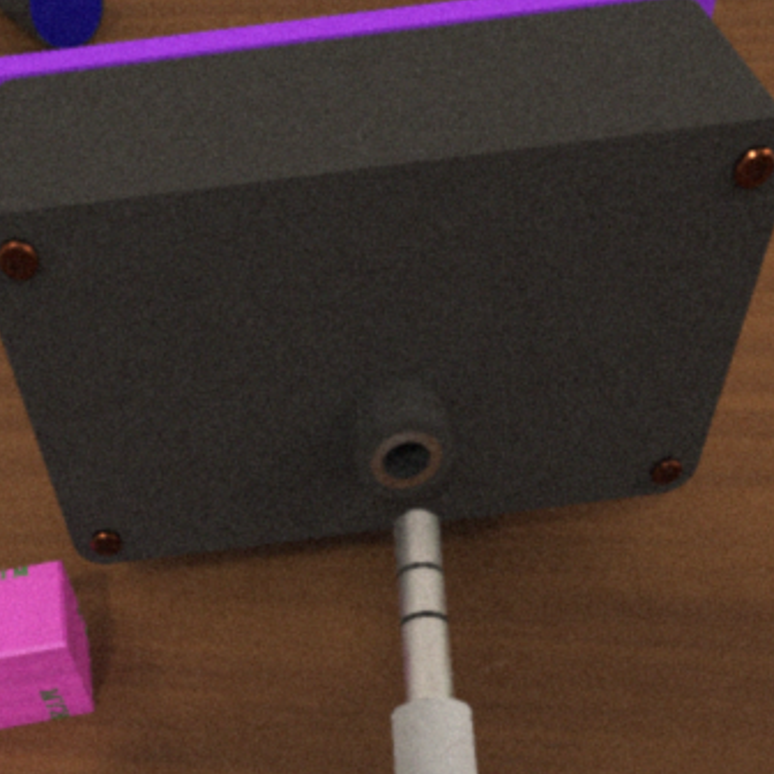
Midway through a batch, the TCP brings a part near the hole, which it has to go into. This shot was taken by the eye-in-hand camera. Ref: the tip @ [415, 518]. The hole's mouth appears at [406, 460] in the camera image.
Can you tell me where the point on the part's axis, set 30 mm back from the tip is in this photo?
[431, 714]
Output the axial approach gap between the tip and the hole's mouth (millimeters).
9 mm
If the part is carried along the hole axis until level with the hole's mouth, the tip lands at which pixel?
[405, 476]
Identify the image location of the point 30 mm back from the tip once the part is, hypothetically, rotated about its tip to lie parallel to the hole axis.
[457, 687]
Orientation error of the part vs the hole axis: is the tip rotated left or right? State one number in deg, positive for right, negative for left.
8
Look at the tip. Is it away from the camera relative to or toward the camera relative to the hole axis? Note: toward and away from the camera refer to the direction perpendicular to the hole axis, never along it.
away
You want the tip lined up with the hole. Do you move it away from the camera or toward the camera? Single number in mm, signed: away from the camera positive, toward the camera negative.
-3
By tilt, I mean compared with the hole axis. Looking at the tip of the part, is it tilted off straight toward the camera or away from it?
Toward
